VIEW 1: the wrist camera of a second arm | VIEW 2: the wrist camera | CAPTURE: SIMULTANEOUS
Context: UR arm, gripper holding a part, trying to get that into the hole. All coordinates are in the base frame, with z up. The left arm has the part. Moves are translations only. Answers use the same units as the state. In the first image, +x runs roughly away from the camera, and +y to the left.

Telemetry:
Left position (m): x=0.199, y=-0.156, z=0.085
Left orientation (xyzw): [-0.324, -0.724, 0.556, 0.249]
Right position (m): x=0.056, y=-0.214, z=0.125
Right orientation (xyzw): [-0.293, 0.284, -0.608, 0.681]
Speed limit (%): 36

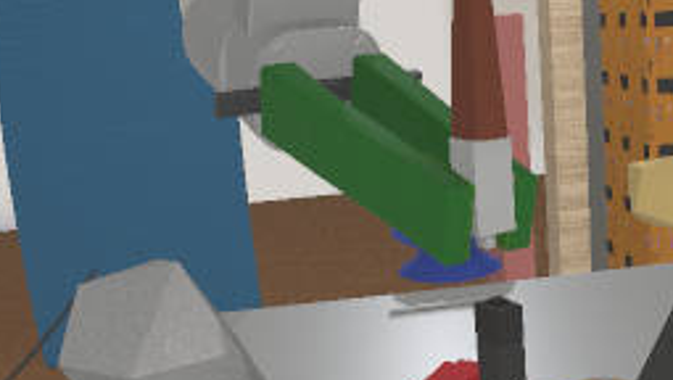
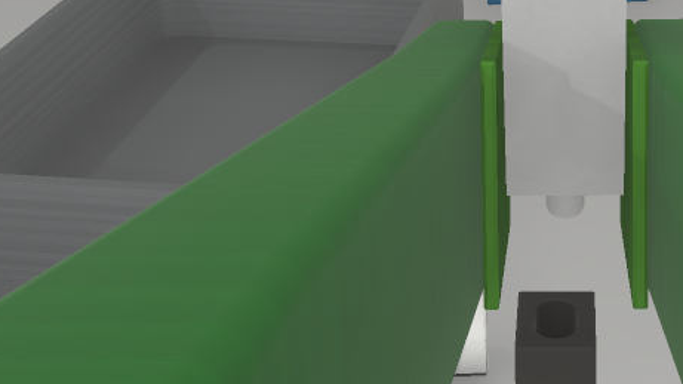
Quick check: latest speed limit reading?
36%
